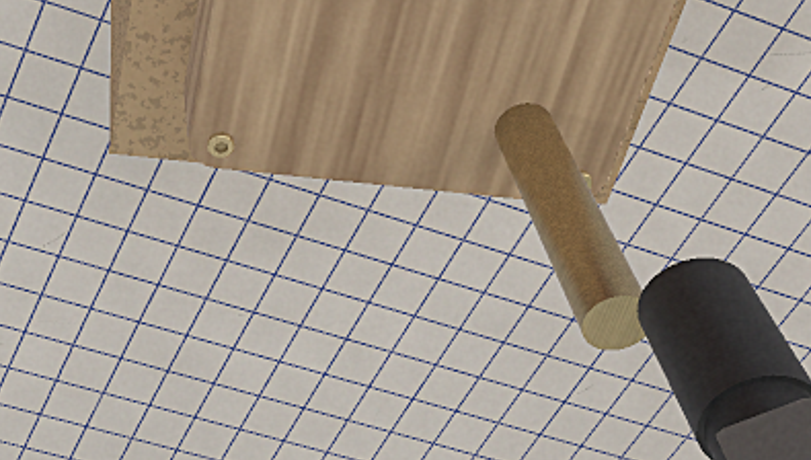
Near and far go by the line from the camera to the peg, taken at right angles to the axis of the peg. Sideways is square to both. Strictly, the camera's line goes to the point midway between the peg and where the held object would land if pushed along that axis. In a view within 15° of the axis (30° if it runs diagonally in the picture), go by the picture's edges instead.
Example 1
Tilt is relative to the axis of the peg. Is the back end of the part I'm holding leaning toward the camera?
Yes.

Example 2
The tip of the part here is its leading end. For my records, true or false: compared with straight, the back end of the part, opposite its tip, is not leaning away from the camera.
True

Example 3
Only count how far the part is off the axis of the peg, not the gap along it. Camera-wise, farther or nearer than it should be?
Nearer

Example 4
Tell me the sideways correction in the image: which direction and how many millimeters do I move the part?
Left, 10 mm
